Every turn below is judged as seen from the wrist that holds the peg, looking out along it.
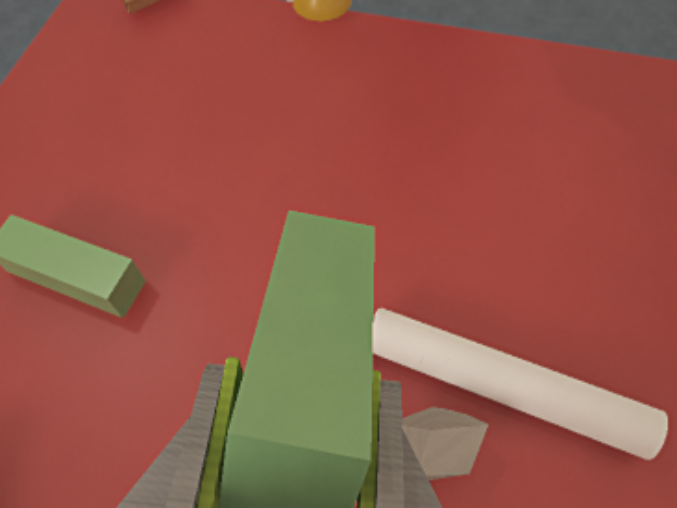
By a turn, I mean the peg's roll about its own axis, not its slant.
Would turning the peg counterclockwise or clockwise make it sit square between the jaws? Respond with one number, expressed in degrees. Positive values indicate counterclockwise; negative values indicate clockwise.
8

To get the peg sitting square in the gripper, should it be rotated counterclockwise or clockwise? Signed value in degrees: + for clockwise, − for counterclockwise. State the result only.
-8
